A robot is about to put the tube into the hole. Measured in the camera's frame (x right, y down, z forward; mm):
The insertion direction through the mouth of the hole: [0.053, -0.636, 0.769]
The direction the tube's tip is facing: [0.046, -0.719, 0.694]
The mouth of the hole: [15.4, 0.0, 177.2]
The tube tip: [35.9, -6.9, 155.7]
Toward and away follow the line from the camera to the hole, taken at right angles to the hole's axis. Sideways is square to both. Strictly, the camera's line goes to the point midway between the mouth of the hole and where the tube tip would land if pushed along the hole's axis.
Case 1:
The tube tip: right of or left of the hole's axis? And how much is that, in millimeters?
Right, 24.2 mm
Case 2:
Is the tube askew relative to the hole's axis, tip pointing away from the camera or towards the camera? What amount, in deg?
Towards, 6°
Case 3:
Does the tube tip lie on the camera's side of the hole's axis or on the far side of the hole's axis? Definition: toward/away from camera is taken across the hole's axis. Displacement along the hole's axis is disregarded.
Camera's side
